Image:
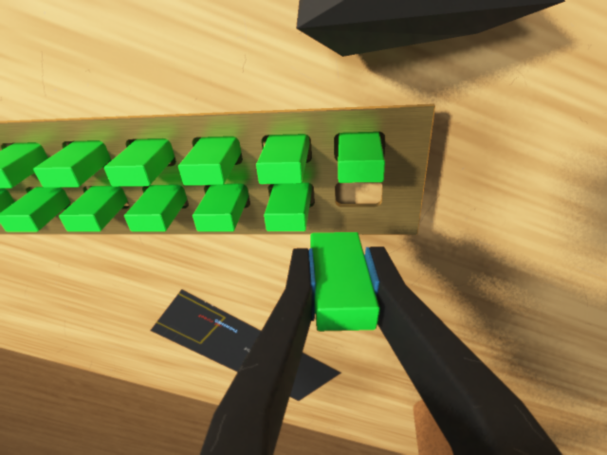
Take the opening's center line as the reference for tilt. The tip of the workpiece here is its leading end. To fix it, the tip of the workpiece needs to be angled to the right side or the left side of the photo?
It needs to be angled to the right side.

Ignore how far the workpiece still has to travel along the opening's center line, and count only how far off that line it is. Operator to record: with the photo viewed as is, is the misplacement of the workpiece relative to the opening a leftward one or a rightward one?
Leftward

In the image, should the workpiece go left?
No

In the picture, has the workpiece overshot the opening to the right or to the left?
It has overshot to the left.

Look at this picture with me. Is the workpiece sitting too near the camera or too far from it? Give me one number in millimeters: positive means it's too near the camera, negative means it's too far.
+5 mm

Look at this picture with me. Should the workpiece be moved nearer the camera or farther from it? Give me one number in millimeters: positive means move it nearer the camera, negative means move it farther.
-5 mm

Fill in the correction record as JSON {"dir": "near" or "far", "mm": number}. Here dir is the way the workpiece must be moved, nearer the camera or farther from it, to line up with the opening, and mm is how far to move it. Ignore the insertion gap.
{"dir": "far", "mm": 5}

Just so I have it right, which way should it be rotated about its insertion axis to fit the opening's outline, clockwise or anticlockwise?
Anticlockwise

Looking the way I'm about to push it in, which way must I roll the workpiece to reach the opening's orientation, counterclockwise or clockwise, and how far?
Counterclockwise, 3.8°.

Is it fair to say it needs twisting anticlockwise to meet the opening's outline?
Yes

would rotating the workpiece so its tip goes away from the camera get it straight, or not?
no
